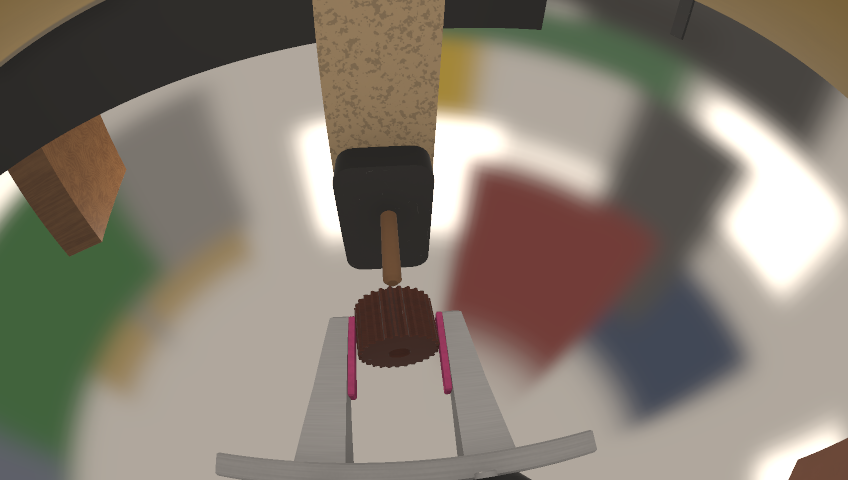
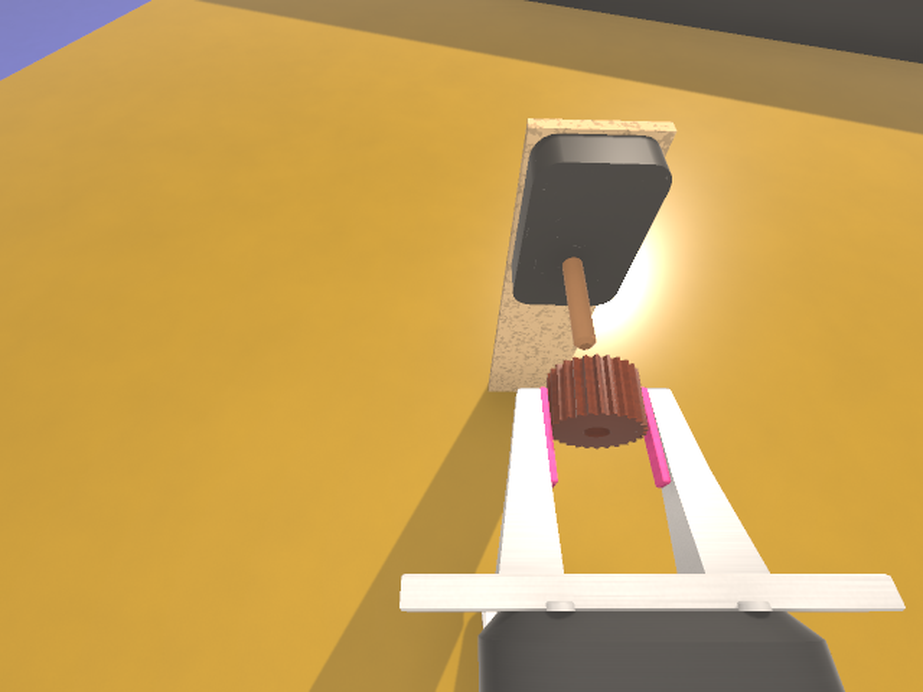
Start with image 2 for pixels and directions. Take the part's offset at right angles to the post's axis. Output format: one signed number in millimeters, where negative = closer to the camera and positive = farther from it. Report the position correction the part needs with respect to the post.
-1
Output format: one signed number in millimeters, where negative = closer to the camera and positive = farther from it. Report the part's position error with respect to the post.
1
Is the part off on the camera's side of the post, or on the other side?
the other side
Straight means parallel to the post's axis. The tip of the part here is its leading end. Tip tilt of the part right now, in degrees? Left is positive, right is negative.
-3°
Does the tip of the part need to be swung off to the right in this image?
No.
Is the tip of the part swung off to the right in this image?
Yes.
